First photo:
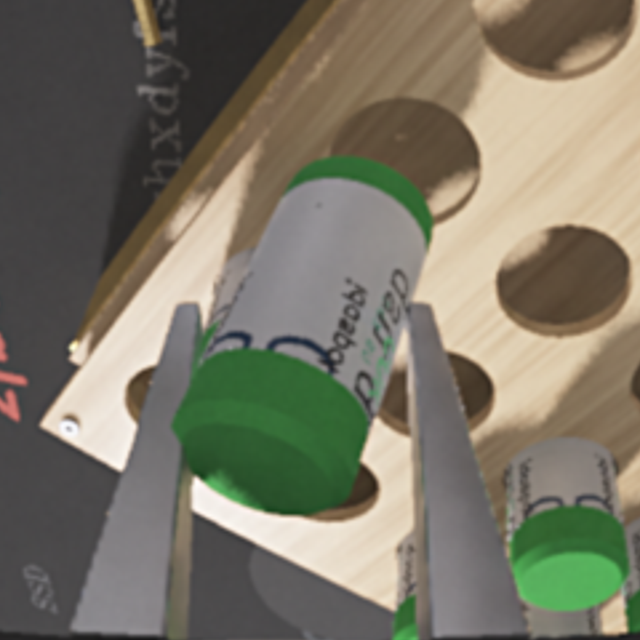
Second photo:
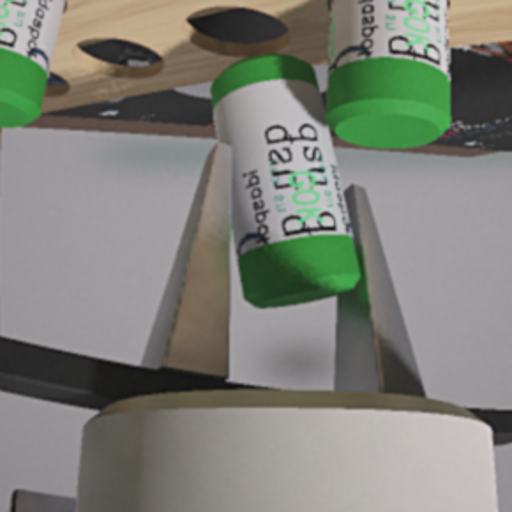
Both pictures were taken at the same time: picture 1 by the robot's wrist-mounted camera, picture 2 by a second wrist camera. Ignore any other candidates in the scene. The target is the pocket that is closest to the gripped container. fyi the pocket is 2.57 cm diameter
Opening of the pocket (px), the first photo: (405, 166)
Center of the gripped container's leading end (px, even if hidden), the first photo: (361, 209)
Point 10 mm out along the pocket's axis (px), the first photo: (403, 197)
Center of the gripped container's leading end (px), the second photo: (261, 76)
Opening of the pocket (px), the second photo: (236, 33)
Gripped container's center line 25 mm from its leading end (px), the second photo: (281, 178)
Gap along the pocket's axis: 10.3 mm
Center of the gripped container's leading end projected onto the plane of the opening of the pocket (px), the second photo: (265, 36)
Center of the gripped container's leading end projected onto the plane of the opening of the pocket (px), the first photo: (365, 176)
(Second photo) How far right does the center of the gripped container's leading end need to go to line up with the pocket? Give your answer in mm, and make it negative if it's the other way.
-7.0
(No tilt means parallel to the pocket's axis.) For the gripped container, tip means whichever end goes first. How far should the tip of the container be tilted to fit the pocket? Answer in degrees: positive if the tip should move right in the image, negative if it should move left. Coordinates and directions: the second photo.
+13.7°
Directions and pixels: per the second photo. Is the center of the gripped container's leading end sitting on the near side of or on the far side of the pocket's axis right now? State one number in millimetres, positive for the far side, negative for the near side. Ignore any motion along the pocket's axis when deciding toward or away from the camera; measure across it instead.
0.1
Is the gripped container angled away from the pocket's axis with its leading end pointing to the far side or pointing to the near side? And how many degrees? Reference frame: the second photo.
4.9 degrees to the far side
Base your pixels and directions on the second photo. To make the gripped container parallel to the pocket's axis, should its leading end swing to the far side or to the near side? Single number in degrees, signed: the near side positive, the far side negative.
4.9
